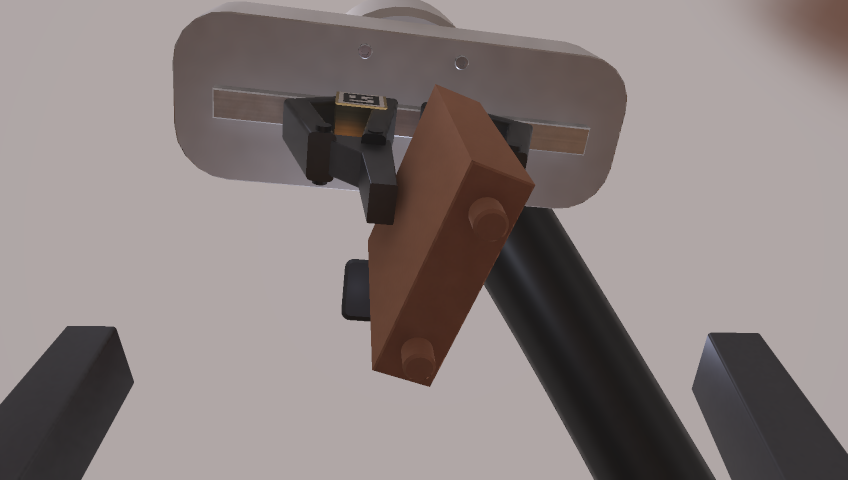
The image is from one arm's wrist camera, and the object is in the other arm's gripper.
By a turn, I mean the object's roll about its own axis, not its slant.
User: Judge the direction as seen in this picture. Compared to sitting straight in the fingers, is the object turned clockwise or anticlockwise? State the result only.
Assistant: clockwise

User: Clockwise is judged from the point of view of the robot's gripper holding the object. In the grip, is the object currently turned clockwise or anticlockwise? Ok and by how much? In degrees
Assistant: 16 degrees anticlockwise

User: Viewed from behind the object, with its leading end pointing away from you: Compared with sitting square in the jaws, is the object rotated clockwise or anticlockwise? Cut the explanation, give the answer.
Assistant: anticlockwise
